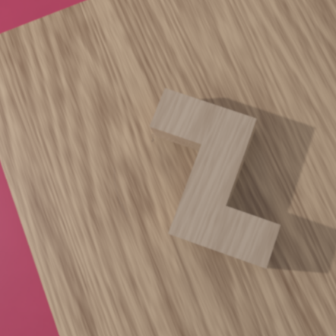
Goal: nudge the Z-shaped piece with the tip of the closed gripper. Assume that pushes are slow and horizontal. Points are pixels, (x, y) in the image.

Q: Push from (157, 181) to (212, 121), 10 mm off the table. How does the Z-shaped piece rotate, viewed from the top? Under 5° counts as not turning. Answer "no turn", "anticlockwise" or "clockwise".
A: clockwise
